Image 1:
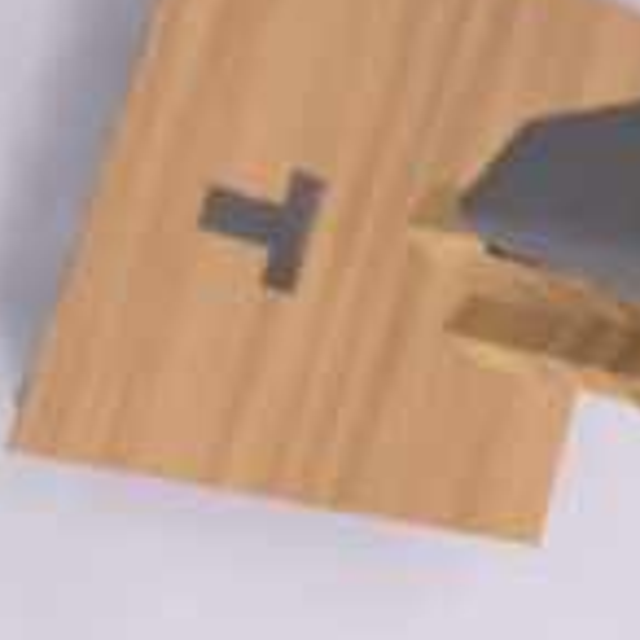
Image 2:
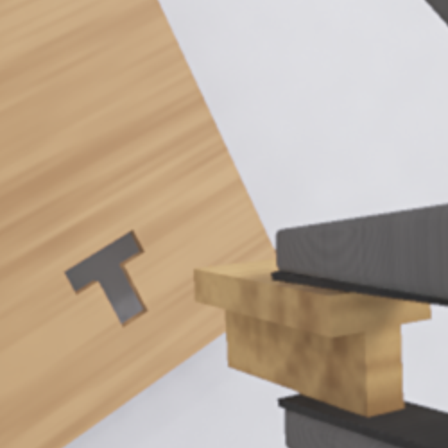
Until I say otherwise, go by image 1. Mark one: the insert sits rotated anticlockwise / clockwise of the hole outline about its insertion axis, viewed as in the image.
clockwise
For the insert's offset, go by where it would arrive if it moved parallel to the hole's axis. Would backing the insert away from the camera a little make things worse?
Yes
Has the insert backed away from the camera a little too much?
Yes
